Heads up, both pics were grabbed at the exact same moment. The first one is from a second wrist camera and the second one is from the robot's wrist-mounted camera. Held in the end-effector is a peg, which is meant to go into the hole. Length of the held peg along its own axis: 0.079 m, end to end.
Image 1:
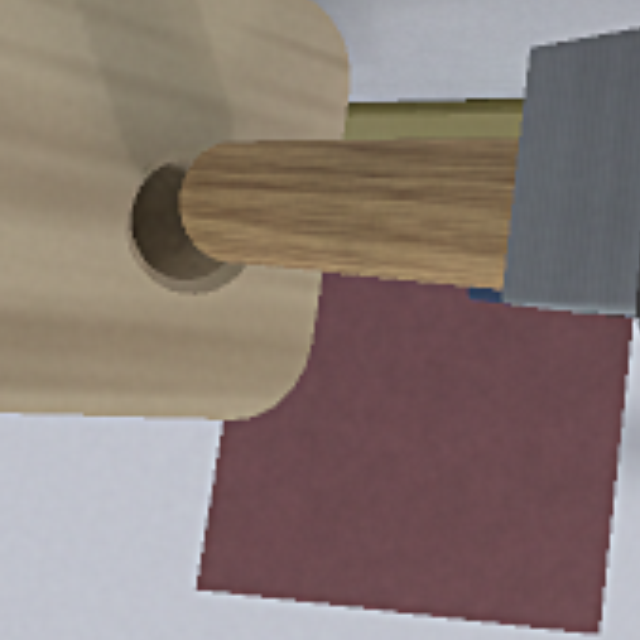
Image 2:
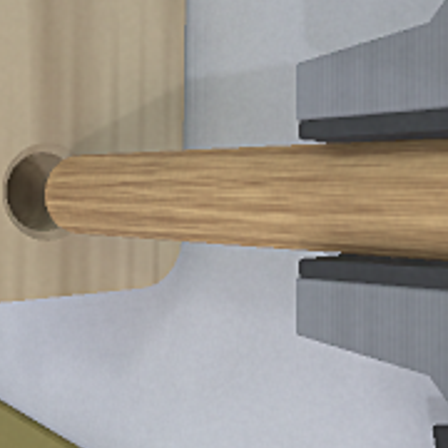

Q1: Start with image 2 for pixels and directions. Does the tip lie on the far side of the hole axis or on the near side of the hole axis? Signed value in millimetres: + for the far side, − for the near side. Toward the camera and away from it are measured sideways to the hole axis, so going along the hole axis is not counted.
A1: 2.0

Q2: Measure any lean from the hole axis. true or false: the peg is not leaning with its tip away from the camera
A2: false

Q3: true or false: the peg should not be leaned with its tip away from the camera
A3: true
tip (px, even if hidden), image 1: (230, 201)
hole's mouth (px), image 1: (196, 219)
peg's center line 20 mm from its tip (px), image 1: (358, 207)
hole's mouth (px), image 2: (49, 191)
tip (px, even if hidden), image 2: (78, 194)
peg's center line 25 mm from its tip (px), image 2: (182, 195)
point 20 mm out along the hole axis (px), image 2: (128, 190)
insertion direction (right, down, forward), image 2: [-0.80, 0.00, 0.60]
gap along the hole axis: 5.0 mm
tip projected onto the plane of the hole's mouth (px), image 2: (60, 194)
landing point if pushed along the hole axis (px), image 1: (203, 201)

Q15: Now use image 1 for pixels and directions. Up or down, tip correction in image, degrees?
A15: Down 2°

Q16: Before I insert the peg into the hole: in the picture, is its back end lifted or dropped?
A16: Dropped
